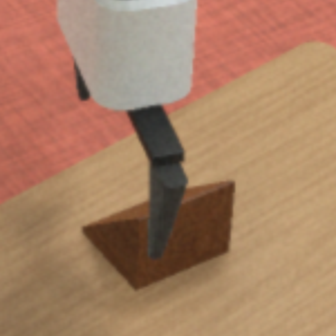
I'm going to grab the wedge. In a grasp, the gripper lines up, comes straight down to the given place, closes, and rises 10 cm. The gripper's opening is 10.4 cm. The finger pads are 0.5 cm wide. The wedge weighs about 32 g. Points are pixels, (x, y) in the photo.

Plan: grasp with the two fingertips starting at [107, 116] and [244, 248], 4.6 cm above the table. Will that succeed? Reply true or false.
false
